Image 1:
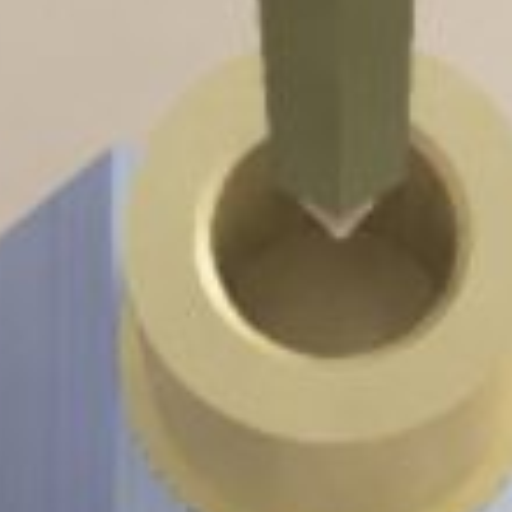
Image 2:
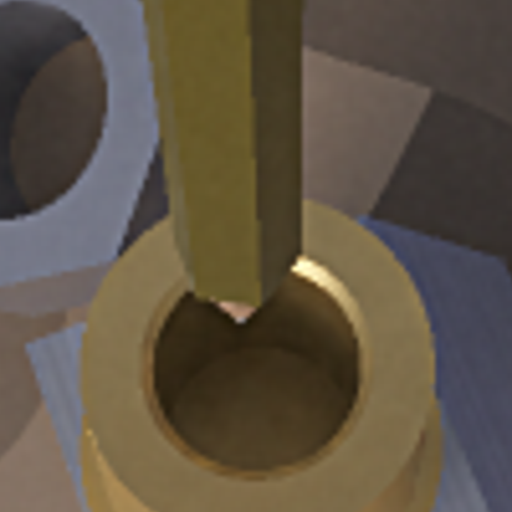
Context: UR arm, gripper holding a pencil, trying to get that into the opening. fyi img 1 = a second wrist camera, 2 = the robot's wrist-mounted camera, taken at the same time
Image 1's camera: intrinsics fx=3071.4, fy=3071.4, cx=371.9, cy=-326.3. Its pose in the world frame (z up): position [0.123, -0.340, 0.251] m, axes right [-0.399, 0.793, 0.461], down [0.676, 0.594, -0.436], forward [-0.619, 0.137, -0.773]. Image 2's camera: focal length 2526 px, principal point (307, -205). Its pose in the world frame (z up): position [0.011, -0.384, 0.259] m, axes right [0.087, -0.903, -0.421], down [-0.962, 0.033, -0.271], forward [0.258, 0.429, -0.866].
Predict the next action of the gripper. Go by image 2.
It's lined up and straight, so guide it straight in.
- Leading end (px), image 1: (339, 230)
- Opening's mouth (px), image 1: (333, 231)
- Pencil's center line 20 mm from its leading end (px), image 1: (337, 127)
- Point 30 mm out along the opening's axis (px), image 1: (331, 73)
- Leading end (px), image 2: (241, 315)
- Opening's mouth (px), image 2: (256, 362)
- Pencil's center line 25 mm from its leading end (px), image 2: (235, 212)
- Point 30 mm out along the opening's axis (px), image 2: (250, 247)
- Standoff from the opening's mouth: 6.8 mm
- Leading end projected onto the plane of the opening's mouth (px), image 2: (243, 339)
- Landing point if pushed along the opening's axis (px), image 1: (339, 262)
